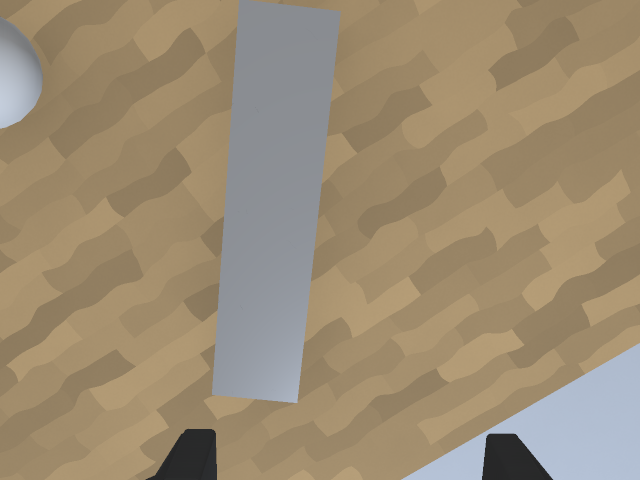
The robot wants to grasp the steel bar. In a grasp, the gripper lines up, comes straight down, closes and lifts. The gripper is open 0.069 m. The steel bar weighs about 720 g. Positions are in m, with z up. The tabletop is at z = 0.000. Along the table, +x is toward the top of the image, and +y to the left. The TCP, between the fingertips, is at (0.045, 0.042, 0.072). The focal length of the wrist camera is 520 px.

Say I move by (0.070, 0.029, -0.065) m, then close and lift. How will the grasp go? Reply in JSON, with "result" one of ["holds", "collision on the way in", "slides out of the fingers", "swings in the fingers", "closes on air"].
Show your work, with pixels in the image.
Open fingertips: (160, 167) and (358, 170)
Their height above the table: 0.007 m
Way in: clear.
The fingers overlap it by 0.016 m from their tips.
Width at the pads: 0.030 m
Once gripped, the pads press on it head-on.
Weight: about 720 g
Center of mass: (273, 212), 0.015 m horizontally from the middle of where it's gripped
The pads can hold that.
Answer: {"result": "holds"}

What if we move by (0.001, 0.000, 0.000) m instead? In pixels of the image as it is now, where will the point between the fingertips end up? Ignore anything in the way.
(350, 461)

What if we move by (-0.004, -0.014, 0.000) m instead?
(402, 479)

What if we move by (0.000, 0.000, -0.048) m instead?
(341, 376)
